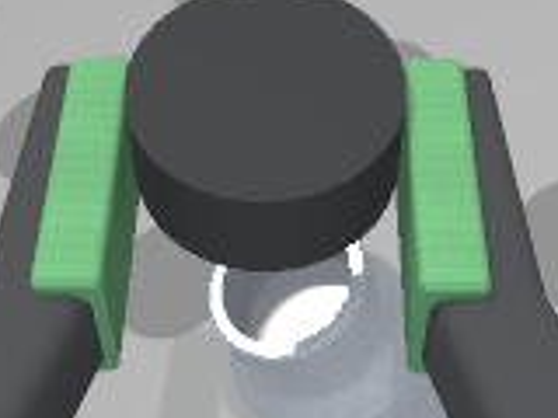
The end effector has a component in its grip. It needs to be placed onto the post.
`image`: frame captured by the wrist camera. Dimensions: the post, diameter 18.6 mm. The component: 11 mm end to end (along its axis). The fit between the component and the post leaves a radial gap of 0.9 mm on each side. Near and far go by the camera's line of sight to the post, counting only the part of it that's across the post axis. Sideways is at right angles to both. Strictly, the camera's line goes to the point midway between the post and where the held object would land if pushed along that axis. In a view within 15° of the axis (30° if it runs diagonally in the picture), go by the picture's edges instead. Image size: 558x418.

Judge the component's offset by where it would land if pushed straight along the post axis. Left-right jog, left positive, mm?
5 mm

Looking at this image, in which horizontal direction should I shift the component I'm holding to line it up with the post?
To the left.

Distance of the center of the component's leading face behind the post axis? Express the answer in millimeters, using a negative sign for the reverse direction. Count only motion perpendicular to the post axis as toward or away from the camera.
-3

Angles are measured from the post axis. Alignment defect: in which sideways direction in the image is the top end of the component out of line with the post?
Right

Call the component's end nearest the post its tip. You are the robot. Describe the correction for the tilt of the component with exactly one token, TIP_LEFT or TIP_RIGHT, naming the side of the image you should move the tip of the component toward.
TIP_RIGHT
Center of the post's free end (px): [285, 279]
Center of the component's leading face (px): [267, 157]
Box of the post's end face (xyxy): [207, 207, 366, 359]
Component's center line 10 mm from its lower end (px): [265, 91]
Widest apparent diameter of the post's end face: 169 px
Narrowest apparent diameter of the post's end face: 140 px
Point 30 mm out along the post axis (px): [182, 124]
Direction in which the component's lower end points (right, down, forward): [0.00, 0.70, 0.71]
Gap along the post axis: 23 mm
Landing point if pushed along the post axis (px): [336, 273]
